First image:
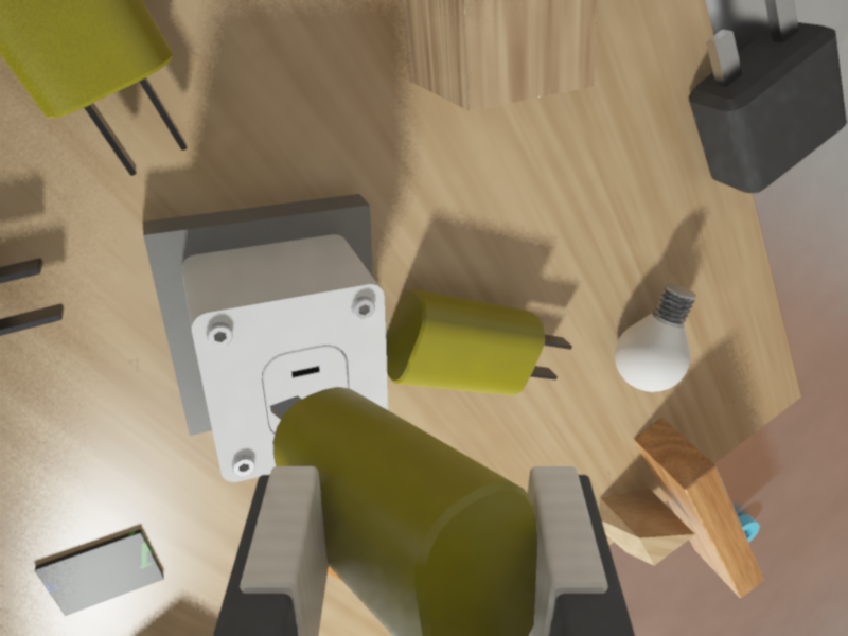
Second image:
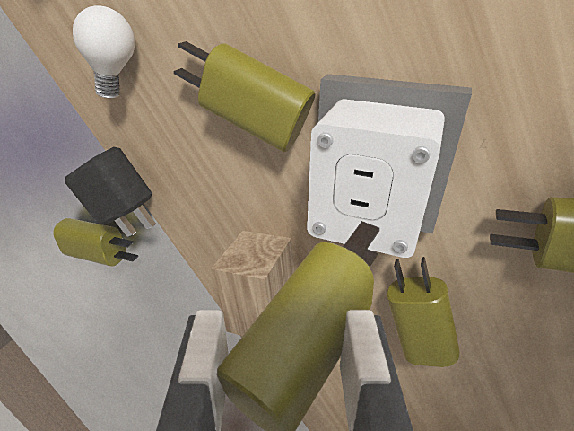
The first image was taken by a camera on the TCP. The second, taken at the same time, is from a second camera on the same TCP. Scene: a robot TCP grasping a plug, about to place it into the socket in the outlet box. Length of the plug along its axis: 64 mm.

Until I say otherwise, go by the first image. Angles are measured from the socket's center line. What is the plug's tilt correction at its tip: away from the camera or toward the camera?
The tip needs 11.2° toward the camera.

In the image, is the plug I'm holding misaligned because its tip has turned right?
No

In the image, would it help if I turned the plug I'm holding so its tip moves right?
Yes

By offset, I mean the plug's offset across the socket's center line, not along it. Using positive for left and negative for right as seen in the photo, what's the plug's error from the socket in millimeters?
+6.8 mm

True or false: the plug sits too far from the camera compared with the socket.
False

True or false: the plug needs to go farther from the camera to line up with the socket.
True
